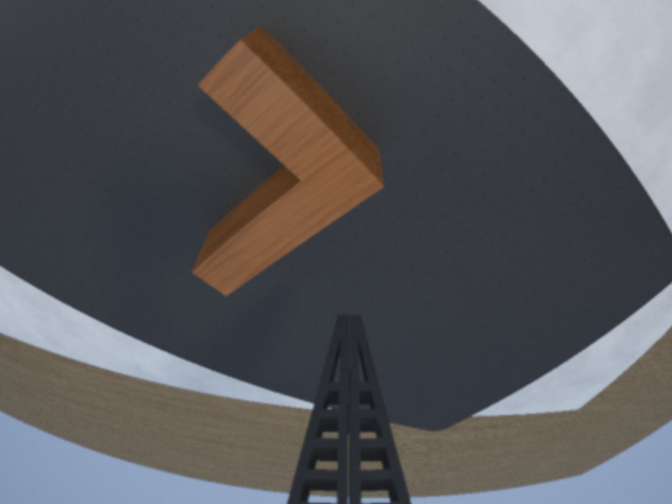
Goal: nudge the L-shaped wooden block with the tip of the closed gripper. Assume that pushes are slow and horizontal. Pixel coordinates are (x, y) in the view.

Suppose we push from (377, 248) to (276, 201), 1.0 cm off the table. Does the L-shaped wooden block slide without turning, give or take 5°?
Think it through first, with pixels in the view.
In the view, it goes mostly left.
The center of mass is at (278, 177). Projected to the push's height, it's at (280, 171).
The push's line passes below the center of mass.
Pushing left, below the center of mass, turns it clockwise.
Answer: No.
